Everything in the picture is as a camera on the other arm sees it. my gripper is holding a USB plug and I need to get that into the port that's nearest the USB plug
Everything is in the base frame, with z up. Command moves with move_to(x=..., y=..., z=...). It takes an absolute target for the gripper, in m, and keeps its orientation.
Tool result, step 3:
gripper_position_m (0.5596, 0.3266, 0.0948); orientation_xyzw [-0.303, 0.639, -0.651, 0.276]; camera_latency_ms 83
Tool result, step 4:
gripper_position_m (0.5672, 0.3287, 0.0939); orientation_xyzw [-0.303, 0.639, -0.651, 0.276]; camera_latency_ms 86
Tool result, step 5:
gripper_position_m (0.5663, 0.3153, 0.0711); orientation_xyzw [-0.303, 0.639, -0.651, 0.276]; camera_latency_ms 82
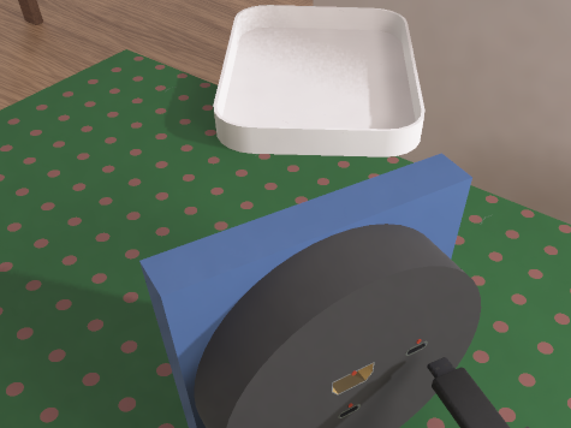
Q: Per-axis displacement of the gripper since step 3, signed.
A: (0.0067, -0.0113, -0.0237)

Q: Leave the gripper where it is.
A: move_to(x=0.5663, y=0.3153, z=0.0711)
